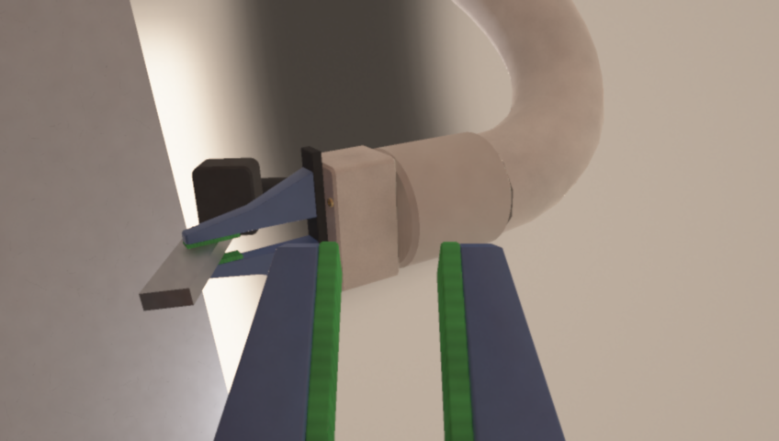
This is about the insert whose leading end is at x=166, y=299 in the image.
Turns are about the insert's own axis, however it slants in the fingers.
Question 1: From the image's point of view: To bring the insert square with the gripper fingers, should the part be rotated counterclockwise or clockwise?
Clockwise
